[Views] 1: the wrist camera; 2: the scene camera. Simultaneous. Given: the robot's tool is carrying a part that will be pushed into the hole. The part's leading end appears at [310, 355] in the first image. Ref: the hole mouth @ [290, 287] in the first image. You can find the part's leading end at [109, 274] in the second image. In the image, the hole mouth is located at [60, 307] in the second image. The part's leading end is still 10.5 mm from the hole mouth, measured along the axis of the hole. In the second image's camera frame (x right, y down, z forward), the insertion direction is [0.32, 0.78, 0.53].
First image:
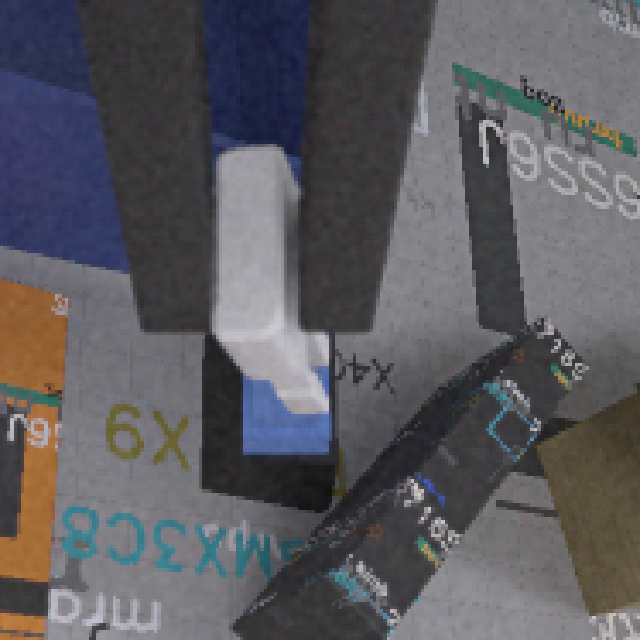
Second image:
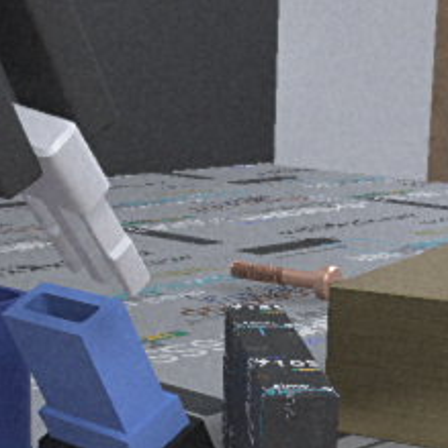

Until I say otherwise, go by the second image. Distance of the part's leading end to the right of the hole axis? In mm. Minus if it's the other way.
12.6
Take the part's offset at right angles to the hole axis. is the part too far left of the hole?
no
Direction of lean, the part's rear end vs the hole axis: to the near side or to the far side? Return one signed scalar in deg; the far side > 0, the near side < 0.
-15
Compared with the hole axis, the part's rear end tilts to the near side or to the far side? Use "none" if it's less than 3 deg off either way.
Near side
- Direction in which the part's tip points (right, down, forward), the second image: [0.34, 0.58, 0.74]
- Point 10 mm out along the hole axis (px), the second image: [43, 270]
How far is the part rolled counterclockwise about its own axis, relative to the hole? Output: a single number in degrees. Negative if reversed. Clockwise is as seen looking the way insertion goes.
-2
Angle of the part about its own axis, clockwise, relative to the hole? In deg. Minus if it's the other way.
2
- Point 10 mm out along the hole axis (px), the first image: [291, 254]
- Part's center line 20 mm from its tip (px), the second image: [70, 210]
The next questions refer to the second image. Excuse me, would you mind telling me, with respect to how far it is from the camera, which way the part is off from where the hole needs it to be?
Too near the camera
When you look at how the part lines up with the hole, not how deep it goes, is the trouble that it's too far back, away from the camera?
No
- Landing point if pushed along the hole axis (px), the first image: [307, 386]
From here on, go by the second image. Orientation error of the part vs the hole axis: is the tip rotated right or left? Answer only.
Right
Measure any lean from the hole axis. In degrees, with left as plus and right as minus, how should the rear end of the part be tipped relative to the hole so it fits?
-6°
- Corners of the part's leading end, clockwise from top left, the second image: [87, 250], [151, 277], [133, 298], [69, 270]
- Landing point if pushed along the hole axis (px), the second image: [127, 314]
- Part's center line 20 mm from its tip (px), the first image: [286, 310]
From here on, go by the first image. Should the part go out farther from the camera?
Yes
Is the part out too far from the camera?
No
